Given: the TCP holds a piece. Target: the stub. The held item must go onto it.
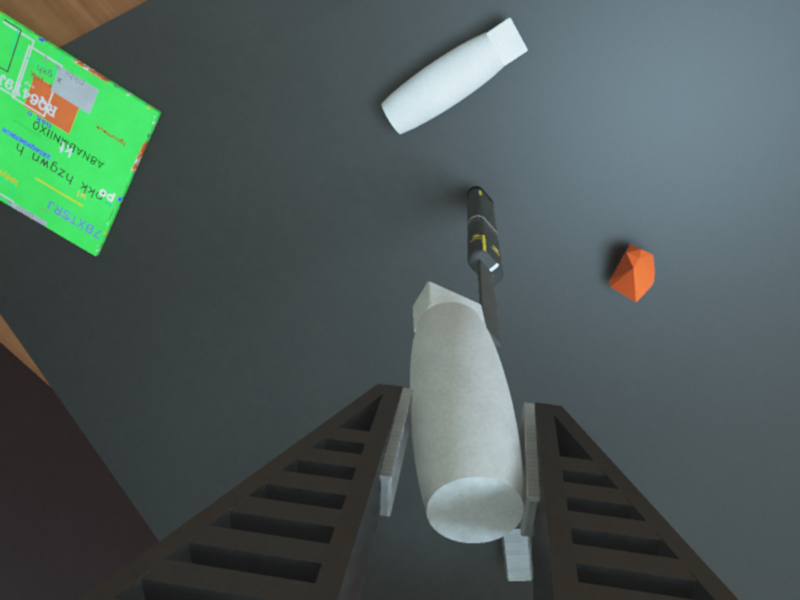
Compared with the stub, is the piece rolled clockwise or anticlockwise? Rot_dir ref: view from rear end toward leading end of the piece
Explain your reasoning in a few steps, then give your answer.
Across its leading end, its midline runs from (419, 293) to (473, 317)
Matched to the stub, that would run from (426, 286) to (466, 324)
So it's rolled about 20° anticlockwise
So: Anticlockwise
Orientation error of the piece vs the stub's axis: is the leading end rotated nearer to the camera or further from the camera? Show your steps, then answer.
Leading end at (446, 305)
50 mm back along its center line: (467, 456)
If it were straight, that would be at (437, 426)
The difference has a component of 31.7 px further from the camera
At about 4.95 px/mm, that's 31.7 / 4.95 = 6.4 mm
Its rear end leans asin(6.4 / 50) = 7° that way, so its leading end points nearer to the camera
So: Nearer
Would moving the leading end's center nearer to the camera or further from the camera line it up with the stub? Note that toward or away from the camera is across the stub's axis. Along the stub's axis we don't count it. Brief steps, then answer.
Leading end at (446, 305), stub at (490, 336)
Gap along the axis ≈ 6.5 mm
Pushed straight on, it lands at (447, 295)
Its miss has a component of 41.0 px nearer to the camera
Scale that way ≈ 3.62 px/mm
Offset = 41.0 / 3.62 = 11.3 mm
So: Further
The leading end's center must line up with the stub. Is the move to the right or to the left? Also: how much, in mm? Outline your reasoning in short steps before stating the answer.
Leading end at (446, 305), stub at (490, 336)
Gap along the axis ≈ 6.5 mm
Pushed straight on, it lands at (447, 295)
Its miss has a component of 42.9 px to the left
Scale that way ≈ 4.0 px/mm
Offset = 42.9 / 4.0 = 10.7 mm
So: Right, 10.7 mm
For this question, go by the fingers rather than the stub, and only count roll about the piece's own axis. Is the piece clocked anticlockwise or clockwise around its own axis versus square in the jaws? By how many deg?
Clockwise, 26°
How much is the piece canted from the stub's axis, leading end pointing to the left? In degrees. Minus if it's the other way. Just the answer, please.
6
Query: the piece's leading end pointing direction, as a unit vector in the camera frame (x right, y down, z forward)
[-0.01, -0.50, 0.86]
